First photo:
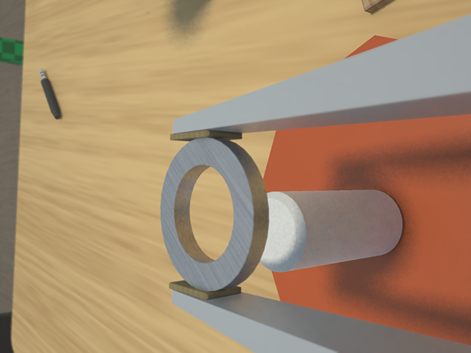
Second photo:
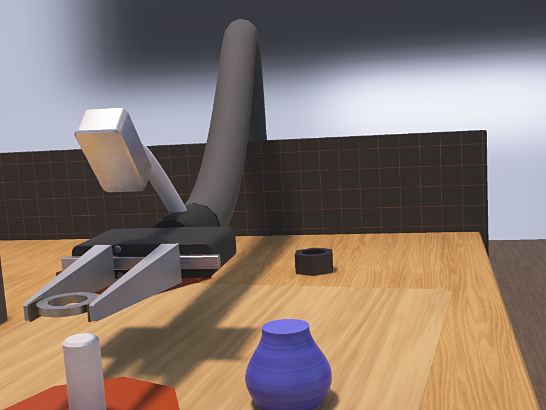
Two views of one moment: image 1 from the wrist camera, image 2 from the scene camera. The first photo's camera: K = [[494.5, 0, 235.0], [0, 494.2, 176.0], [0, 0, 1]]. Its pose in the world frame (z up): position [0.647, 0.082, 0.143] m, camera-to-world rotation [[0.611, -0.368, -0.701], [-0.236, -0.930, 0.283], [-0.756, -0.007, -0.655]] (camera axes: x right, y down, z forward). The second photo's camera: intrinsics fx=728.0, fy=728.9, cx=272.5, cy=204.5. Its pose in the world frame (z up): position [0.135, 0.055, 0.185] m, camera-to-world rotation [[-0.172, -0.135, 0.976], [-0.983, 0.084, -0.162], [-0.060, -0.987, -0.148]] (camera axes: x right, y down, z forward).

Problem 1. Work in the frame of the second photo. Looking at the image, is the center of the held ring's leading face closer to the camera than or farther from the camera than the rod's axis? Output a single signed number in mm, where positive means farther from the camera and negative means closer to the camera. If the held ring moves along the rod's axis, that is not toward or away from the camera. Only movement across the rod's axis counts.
2.9

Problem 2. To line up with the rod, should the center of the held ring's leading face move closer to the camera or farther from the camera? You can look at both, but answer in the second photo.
Closer

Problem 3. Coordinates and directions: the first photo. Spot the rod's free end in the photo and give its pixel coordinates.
(270, 232)

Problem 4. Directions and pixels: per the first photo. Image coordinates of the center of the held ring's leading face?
(217, 212)

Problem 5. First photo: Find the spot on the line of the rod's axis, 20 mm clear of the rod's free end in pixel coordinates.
(209, 237)

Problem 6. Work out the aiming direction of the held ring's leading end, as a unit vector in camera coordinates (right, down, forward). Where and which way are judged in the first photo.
[0.76, 0.01, 0.66]

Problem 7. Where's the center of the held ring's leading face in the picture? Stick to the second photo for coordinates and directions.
(68, 308)

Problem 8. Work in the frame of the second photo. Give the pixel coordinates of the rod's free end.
(80, 338)

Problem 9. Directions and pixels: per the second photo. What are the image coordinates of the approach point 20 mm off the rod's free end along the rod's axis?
(77, 304)

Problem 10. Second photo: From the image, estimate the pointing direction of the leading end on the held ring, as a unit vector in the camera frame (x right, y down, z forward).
[0.06, 0.99, 0.15]

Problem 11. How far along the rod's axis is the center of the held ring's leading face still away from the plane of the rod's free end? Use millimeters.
17.8 mm

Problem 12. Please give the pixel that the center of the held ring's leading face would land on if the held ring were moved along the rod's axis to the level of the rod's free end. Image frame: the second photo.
(71, 337)

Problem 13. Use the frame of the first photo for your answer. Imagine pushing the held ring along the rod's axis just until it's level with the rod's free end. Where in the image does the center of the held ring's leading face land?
(271, 210)
